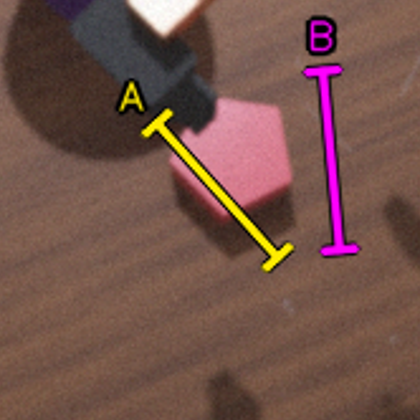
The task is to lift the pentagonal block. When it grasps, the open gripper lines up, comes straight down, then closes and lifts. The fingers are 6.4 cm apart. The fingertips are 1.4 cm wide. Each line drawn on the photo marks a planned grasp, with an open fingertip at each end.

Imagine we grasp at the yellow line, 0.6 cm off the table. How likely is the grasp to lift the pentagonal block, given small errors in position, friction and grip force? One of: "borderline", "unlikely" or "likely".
likely
